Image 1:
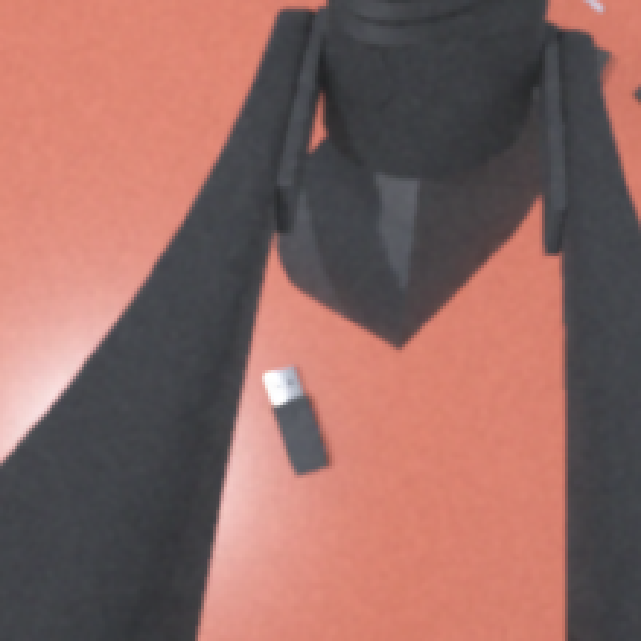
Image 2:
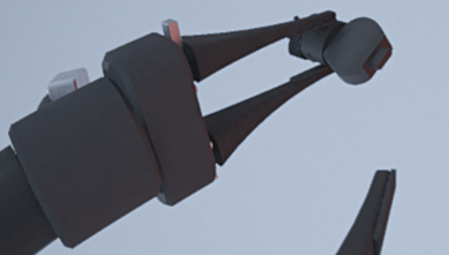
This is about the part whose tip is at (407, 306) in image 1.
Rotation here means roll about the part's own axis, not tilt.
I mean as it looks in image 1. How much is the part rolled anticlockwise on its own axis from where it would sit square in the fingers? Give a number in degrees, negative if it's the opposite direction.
-32
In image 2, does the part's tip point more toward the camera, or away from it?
Toward
